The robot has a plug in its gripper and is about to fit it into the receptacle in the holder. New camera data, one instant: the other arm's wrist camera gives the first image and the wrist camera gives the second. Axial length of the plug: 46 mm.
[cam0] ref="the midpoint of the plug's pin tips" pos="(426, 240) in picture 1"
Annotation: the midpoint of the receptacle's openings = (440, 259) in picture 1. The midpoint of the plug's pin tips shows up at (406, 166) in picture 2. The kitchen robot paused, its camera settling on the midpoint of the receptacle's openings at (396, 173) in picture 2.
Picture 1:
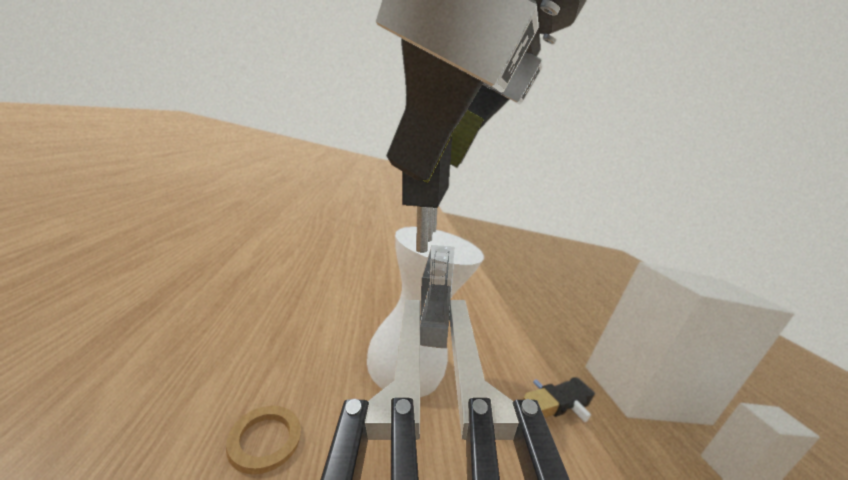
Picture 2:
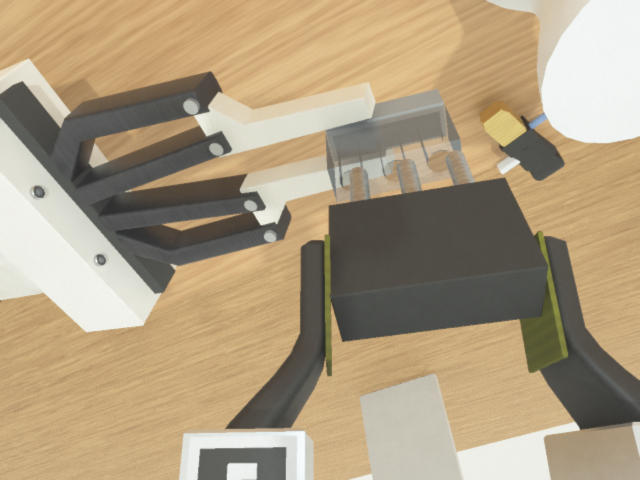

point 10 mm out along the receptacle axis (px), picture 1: (441, 237)
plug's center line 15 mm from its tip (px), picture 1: (428, 206)
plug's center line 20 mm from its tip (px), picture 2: (417, 216)
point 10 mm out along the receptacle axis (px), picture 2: (401, 194)
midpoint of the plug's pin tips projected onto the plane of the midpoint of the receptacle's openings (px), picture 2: (401, 151)
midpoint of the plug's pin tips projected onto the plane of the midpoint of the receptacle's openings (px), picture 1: (426, 256)

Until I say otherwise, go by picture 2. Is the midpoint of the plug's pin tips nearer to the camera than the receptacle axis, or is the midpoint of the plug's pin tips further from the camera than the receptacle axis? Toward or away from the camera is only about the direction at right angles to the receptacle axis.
nearer

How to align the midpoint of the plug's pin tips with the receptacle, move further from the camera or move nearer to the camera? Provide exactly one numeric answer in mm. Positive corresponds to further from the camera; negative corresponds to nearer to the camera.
6.2

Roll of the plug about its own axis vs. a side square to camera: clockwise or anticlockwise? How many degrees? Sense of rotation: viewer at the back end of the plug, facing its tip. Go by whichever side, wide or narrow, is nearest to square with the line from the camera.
6° clockwise

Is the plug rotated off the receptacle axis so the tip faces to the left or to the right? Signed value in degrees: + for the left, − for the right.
-1

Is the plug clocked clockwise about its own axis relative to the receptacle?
yes

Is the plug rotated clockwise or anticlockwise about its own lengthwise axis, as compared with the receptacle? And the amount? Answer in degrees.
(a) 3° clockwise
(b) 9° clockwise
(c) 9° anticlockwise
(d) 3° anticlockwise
a

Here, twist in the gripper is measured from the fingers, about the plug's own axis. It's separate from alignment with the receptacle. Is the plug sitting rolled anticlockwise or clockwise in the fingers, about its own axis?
anticlockwise

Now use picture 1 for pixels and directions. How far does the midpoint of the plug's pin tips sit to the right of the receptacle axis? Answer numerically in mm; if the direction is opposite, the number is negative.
-6.1

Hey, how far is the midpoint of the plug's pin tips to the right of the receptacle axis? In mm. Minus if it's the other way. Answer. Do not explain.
-6.1
